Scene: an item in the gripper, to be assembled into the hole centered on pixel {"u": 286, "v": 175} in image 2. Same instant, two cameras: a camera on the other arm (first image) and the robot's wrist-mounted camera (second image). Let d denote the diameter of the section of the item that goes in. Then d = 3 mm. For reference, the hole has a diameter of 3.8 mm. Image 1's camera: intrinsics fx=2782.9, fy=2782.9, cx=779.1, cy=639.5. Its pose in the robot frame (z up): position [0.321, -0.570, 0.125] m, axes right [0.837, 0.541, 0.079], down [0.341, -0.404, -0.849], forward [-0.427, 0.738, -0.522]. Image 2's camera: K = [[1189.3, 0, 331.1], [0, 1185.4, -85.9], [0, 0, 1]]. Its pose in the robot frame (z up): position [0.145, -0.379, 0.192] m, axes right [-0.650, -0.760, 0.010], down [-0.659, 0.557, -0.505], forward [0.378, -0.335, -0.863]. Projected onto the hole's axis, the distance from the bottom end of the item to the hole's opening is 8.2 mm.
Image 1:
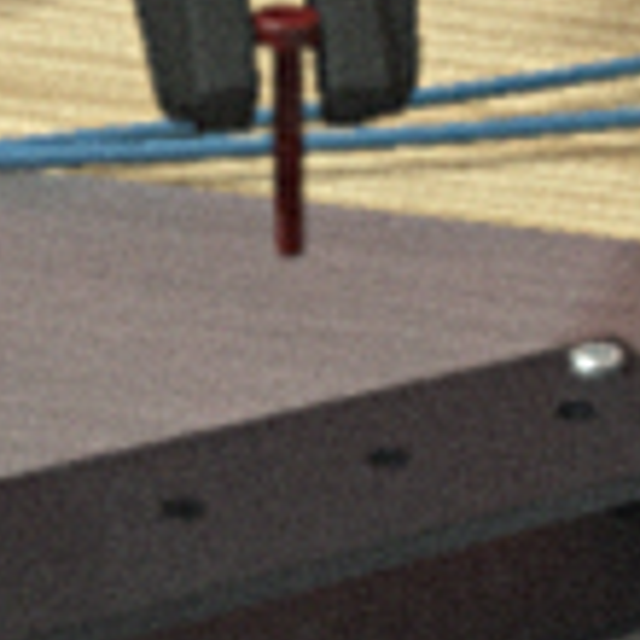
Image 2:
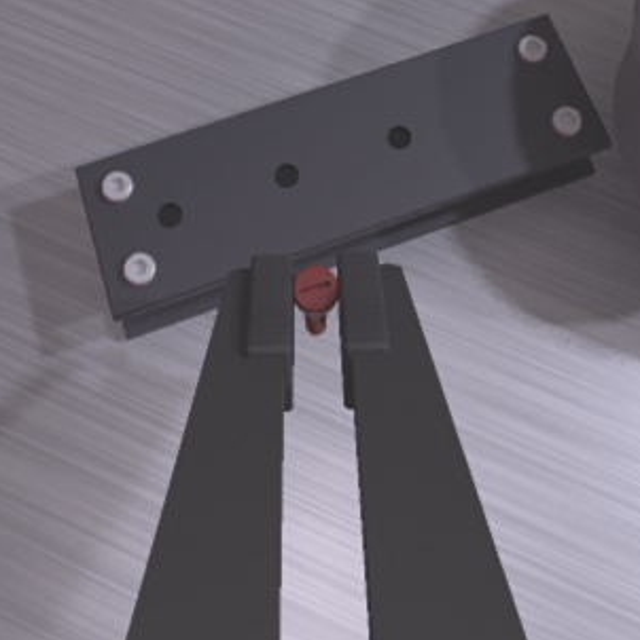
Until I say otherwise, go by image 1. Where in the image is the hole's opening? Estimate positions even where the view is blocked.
[388, 458]
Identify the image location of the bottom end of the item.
[289, 252]
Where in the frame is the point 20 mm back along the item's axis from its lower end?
[286, 31]
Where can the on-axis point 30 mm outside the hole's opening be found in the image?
[390, 113]
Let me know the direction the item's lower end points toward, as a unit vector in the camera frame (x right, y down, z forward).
[-0.08, 0.85, 0.52]
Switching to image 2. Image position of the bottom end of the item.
[315, 324]
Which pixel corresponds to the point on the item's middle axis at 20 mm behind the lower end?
[315, 291]
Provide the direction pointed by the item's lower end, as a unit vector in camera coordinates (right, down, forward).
[-0.01, 0.50, 0.86]
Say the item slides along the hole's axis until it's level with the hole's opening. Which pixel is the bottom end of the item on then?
[315, 336]
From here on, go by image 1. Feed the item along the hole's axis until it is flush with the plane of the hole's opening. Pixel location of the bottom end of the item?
[291, 337]
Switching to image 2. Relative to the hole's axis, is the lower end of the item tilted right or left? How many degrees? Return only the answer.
0.0°
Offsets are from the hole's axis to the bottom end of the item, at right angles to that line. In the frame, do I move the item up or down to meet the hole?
up
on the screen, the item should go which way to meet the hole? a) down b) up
b
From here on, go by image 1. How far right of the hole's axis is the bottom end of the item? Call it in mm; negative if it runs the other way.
-8.2
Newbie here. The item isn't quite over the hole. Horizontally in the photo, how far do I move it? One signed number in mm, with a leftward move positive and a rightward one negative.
-8.2 mm
